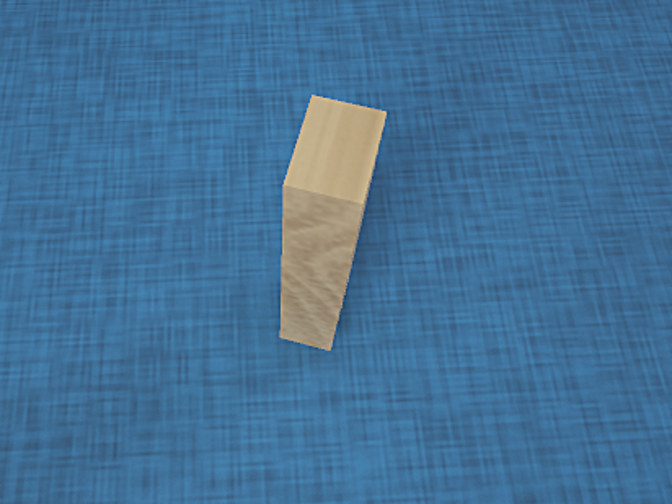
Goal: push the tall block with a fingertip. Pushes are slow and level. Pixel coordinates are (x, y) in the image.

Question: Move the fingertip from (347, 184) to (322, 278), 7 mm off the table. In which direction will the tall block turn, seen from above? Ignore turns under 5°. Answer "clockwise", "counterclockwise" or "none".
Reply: none

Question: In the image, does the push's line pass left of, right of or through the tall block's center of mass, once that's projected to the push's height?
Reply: Through it

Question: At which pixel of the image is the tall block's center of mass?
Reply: (322, 247)

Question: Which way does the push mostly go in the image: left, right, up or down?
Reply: down
